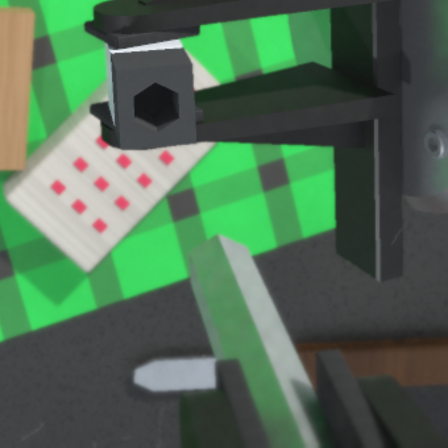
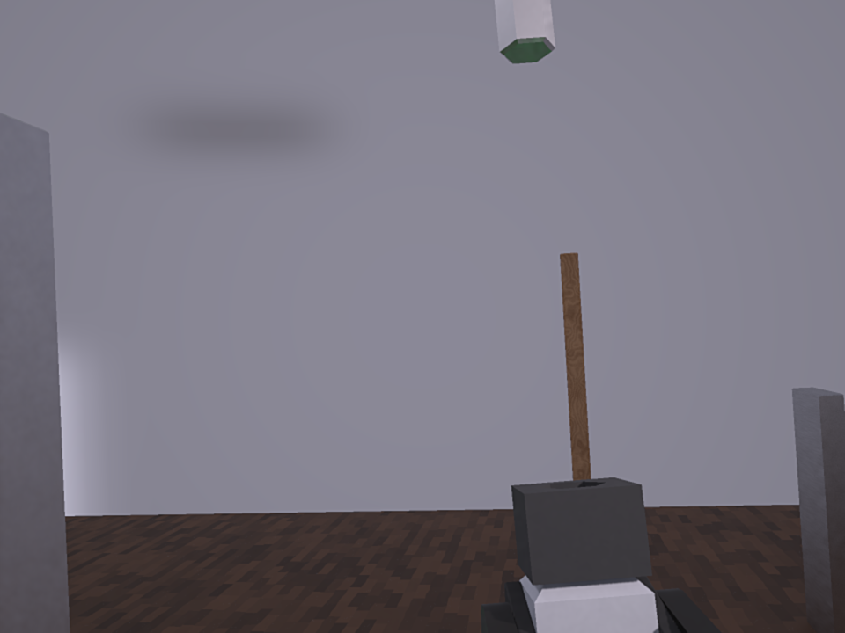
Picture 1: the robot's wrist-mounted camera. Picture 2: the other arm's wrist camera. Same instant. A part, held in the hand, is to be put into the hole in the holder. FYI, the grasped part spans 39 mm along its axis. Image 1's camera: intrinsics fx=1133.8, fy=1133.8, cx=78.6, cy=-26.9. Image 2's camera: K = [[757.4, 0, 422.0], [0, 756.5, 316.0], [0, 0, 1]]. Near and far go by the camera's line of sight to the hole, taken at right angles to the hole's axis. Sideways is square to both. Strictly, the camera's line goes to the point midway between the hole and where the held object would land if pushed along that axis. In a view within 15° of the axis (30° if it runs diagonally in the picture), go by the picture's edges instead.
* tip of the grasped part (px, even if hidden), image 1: (218, 262)
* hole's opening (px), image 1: (156, 107)
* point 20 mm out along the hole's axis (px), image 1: (174, 153)
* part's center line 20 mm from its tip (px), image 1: (258, 364)
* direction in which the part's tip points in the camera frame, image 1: [-0.06, -0.19, 0.98]
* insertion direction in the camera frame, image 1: [-0.06, -0.19, 0.98]
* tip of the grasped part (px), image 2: (527, 53)
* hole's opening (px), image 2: (572, 485)
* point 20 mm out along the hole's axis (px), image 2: (554, 312)
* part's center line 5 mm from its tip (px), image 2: (523, 15)
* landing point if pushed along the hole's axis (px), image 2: (572, 485)
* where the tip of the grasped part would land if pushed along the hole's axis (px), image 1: (156, 107)

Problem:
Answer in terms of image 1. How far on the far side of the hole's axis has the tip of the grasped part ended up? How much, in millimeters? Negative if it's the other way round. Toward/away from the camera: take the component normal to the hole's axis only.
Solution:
0.0
